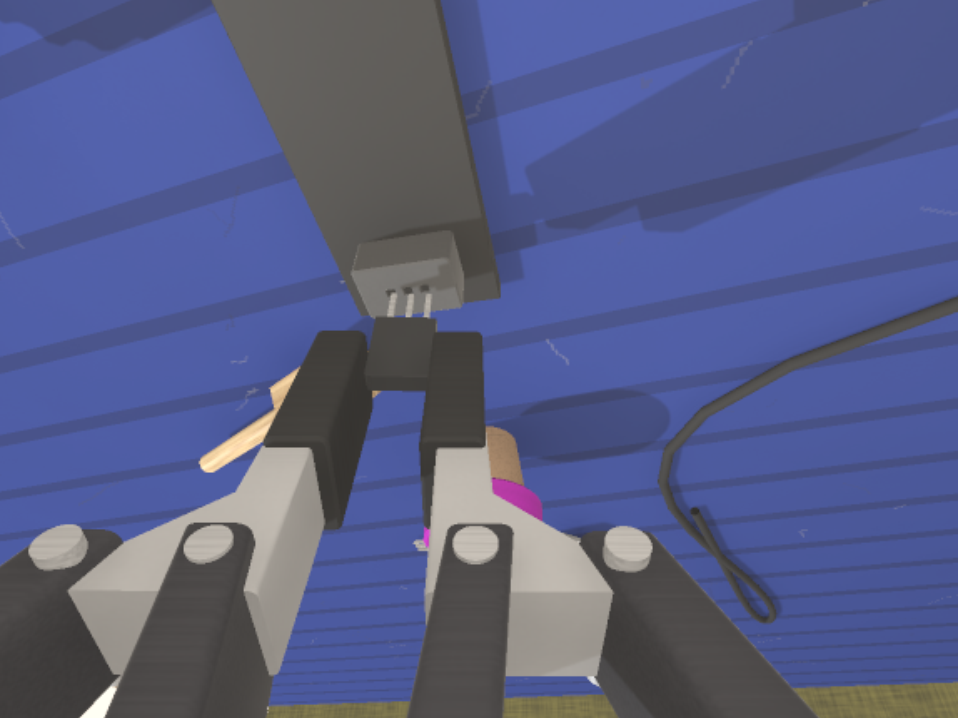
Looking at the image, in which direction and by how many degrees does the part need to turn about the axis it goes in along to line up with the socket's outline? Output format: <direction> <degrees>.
counterclockwise 12
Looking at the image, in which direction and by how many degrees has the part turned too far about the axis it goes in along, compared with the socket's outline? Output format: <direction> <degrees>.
clockwise 12
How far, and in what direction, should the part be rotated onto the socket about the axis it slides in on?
12 degrees counterclockwise
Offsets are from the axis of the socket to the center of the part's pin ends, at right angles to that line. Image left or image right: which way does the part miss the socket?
Image right
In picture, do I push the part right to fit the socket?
No
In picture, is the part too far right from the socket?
Yes
